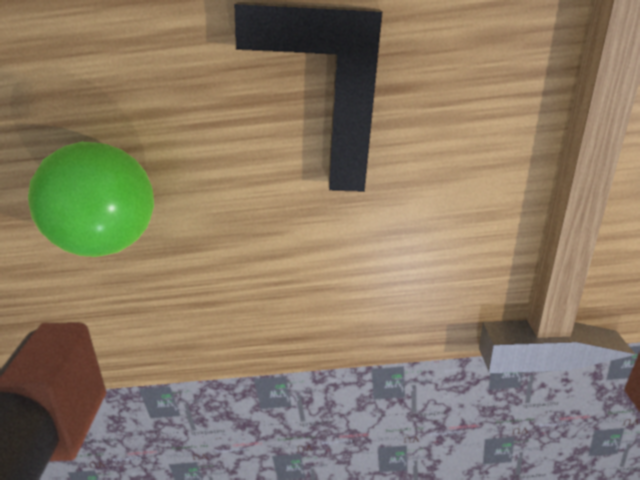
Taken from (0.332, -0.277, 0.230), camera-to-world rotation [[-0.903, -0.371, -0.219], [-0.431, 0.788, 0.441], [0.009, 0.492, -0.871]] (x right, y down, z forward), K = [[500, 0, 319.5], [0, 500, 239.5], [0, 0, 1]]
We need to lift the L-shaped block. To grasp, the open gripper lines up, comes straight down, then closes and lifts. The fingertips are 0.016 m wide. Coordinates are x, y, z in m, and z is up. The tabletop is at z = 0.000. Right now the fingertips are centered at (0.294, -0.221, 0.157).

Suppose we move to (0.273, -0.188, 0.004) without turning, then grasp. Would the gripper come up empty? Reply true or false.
true

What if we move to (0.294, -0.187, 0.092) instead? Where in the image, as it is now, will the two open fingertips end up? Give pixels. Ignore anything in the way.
(148, 291) and (455, 289)

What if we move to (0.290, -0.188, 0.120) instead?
(135, 352) and (494, 349)

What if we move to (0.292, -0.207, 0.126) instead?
(142, 315) and (536, 313)

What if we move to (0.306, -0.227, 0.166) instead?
(15, 347) and (635, 344)
